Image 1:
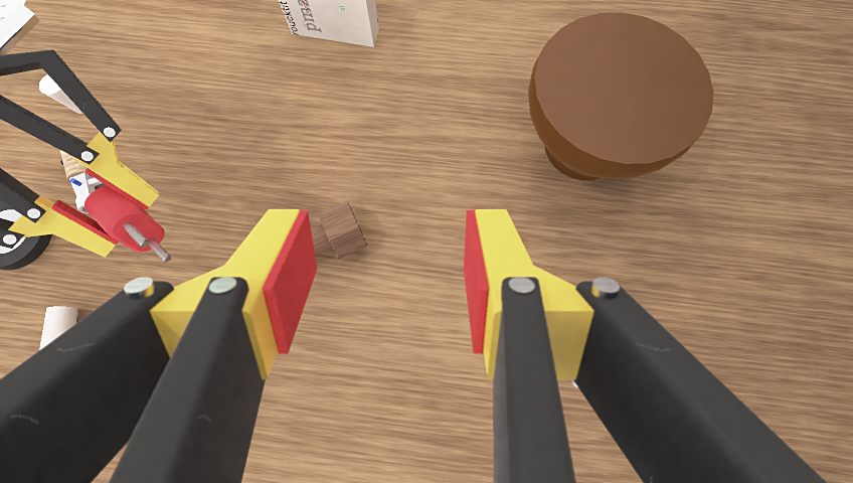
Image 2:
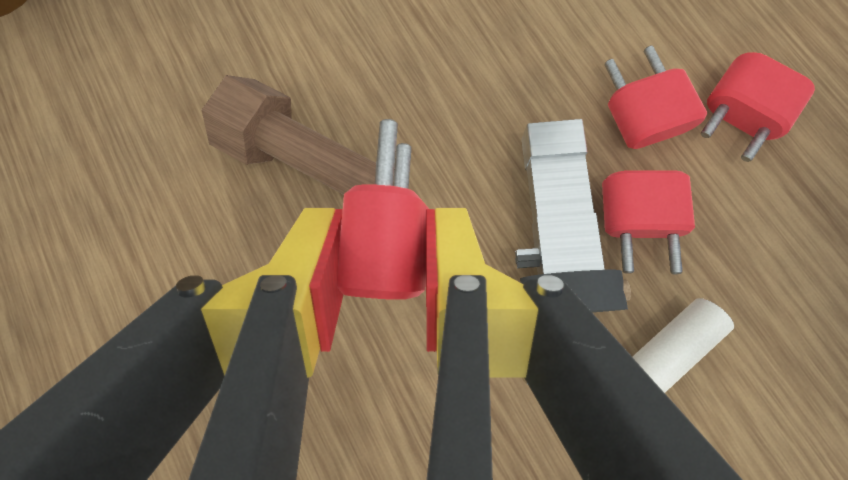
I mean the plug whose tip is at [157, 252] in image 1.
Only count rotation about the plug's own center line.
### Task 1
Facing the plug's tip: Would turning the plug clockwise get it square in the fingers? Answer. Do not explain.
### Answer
no

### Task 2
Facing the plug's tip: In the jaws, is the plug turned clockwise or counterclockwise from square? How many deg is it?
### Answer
clockwise, 8°
